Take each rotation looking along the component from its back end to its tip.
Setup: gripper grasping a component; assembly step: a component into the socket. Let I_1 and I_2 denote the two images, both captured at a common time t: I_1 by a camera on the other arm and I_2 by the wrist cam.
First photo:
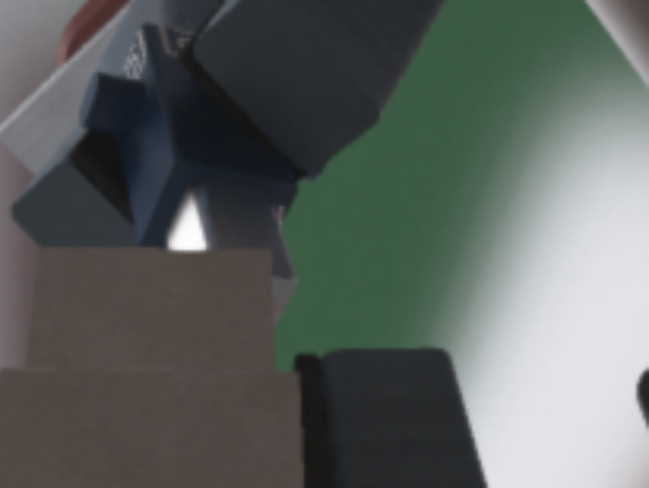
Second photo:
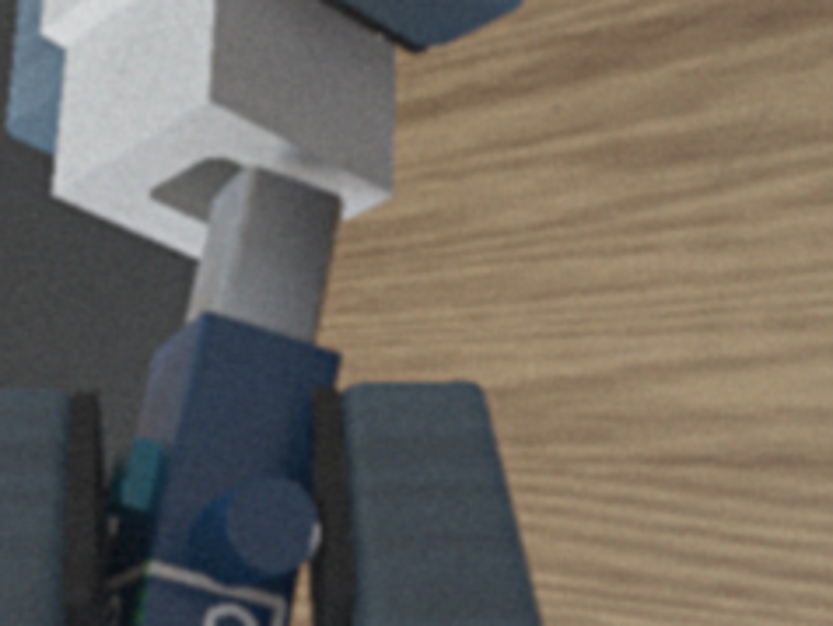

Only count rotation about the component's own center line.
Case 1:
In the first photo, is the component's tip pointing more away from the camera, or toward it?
Toward

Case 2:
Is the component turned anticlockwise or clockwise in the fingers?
Clockwise

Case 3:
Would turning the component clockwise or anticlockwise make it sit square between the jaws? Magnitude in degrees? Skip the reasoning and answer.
Anticlockwise, 20 degrees

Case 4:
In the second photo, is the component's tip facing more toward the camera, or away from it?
Away
